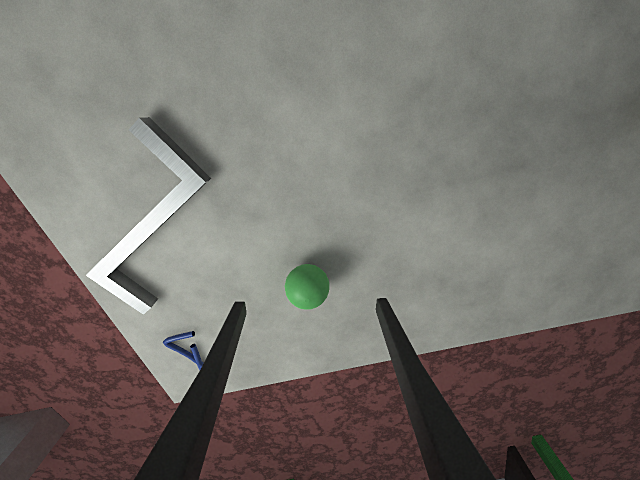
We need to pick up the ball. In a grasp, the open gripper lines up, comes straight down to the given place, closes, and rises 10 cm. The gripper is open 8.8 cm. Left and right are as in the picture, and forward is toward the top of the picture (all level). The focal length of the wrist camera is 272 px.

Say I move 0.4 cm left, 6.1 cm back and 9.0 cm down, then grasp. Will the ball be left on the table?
No

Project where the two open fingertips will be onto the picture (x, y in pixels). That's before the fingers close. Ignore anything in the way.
[266, 297] and [348, 295]

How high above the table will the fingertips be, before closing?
2.6 cm

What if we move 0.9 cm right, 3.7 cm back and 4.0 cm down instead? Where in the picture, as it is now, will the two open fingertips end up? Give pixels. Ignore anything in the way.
[270, 310] and [372, 307]

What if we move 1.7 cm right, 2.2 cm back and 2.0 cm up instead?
[269, 354] and [405, 350]
